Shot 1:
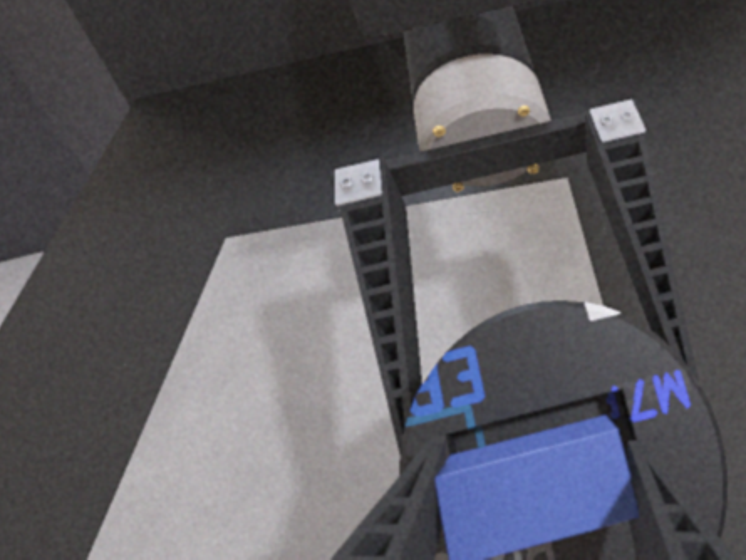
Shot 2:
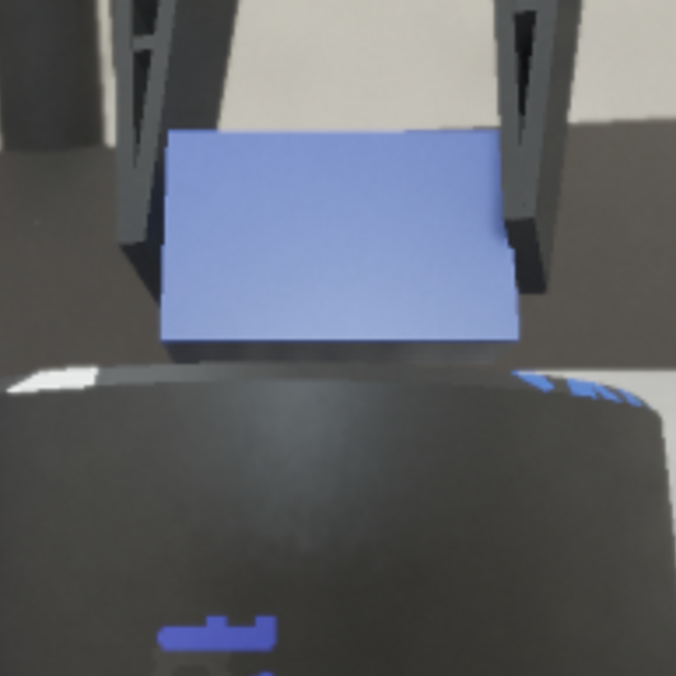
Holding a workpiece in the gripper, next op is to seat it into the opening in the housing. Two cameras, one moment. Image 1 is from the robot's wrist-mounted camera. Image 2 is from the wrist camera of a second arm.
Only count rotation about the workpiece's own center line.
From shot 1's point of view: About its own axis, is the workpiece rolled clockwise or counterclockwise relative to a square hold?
counterclockwise

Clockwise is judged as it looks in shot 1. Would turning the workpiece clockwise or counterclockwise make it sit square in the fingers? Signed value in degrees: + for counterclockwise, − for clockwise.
-15

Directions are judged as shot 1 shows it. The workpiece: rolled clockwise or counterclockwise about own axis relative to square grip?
counterclockwise

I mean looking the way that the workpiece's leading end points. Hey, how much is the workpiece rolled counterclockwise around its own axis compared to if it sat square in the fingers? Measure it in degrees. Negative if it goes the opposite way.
15
